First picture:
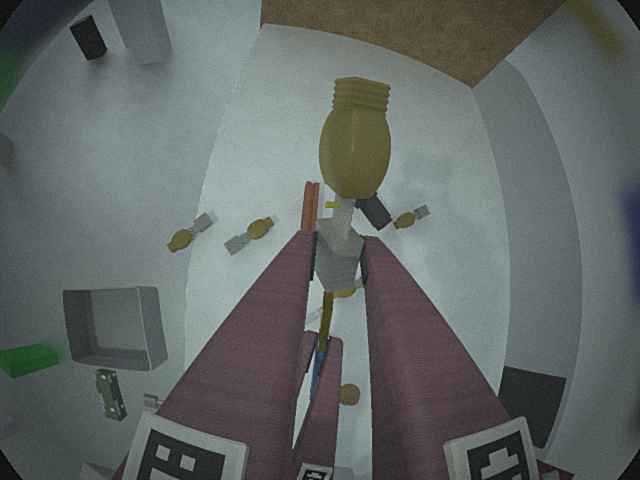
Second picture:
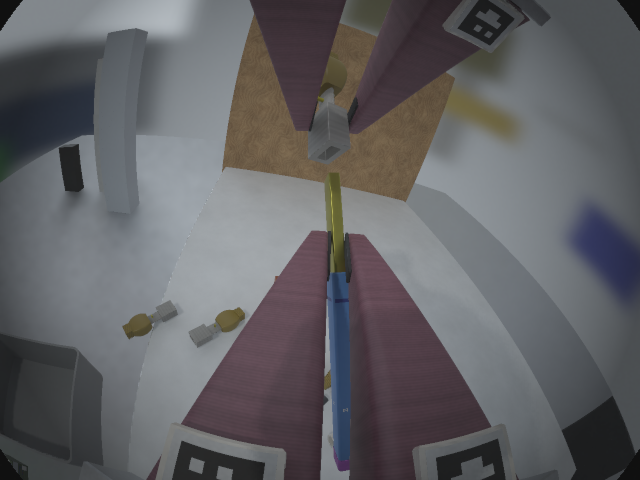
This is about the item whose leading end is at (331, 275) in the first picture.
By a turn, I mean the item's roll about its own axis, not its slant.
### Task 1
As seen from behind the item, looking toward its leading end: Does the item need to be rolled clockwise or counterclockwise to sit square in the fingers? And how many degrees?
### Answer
Clockwise, 22.4°
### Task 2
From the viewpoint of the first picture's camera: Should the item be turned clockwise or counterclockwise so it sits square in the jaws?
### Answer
Clockwise
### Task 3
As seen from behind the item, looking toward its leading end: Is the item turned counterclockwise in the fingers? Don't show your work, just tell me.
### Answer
Yes
